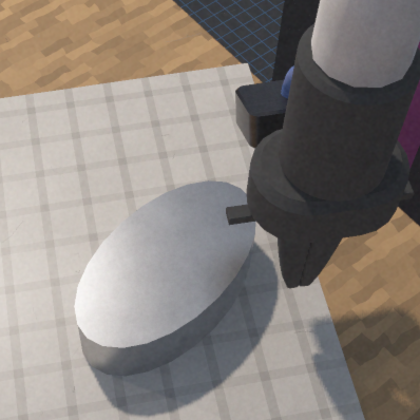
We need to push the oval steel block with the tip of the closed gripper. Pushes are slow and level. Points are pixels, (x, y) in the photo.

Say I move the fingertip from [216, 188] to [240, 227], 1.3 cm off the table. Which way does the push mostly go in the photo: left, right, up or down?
down

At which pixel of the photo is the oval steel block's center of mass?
[168, 275]

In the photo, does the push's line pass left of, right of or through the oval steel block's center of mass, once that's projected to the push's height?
Right of it

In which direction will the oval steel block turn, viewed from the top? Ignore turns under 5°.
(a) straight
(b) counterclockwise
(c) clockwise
c
